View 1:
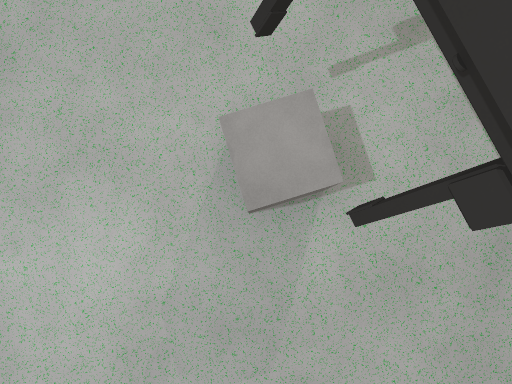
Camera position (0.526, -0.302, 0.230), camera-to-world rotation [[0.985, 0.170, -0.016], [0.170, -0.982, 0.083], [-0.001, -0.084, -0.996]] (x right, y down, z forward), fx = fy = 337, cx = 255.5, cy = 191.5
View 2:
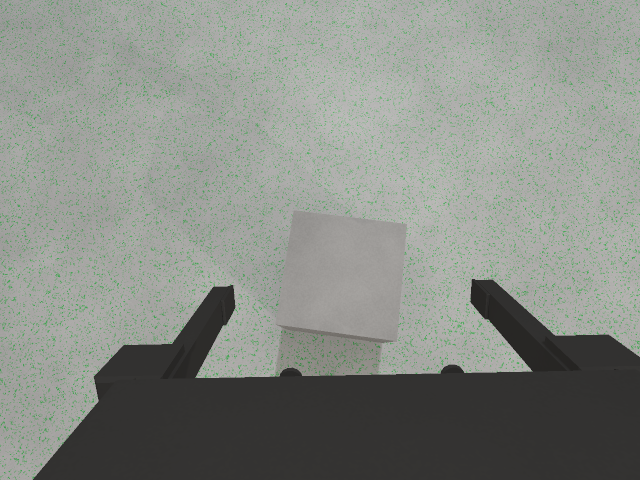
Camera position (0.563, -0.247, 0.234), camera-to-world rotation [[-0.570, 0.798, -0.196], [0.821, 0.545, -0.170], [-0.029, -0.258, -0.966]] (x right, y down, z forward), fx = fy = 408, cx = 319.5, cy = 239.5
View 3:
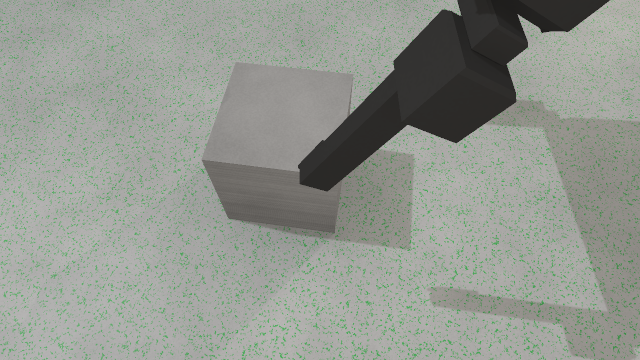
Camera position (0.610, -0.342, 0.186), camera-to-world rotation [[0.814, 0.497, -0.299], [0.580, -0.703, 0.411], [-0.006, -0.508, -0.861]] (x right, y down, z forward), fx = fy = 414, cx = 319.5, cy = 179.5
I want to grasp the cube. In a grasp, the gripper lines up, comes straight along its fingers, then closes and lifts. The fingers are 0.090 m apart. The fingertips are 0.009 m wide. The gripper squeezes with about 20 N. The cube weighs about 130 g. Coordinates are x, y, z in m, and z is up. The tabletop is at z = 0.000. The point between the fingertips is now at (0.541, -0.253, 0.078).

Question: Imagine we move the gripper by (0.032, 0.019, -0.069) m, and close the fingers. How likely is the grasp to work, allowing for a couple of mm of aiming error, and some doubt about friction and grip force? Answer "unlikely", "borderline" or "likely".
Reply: unlikely

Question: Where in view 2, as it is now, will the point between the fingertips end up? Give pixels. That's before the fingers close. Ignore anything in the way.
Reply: (342, 381)

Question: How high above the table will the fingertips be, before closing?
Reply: 0.009 m
